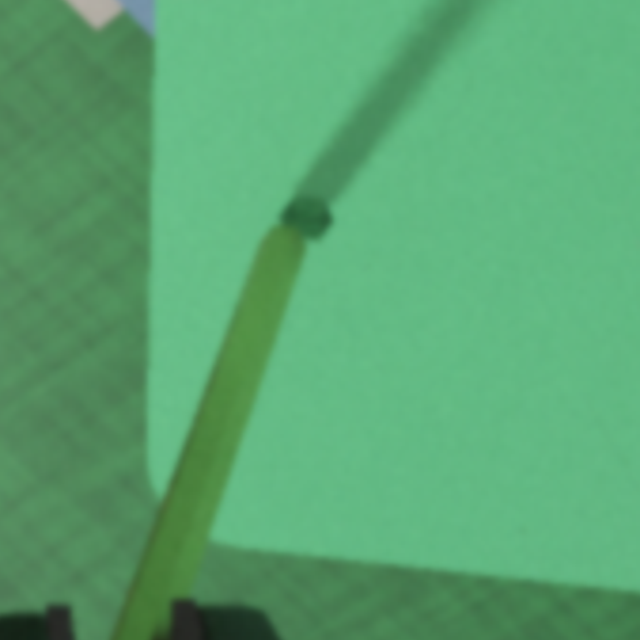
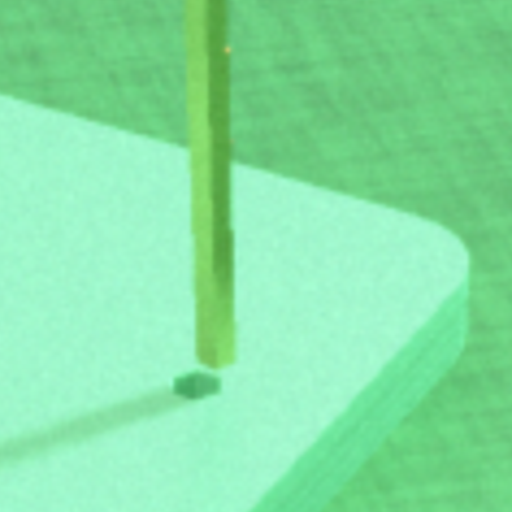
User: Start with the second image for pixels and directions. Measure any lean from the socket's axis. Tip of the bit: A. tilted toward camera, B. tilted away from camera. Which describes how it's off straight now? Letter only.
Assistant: B

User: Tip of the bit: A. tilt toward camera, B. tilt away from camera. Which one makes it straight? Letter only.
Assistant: A

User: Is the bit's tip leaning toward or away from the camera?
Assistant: It's leaning away from the camera.

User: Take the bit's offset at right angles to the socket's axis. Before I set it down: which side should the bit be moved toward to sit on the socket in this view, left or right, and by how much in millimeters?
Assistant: Left, 2 millimeters

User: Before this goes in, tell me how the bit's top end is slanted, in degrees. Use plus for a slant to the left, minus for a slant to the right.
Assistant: +2°
